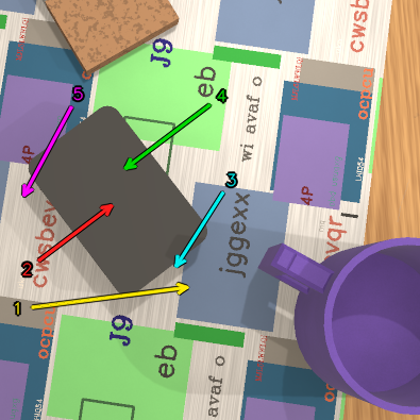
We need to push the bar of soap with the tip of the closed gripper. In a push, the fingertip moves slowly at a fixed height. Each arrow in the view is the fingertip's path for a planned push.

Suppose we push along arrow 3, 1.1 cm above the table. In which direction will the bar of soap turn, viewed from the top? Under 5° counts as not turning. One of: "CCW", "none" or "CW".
CW

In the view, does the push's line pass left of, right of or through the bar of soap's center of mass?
Right of it

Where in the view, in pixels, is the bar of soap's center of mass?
(117, 202)

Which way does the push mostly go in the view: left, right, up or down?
down

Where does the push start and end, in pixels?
From (222, 193) to (176, 265)
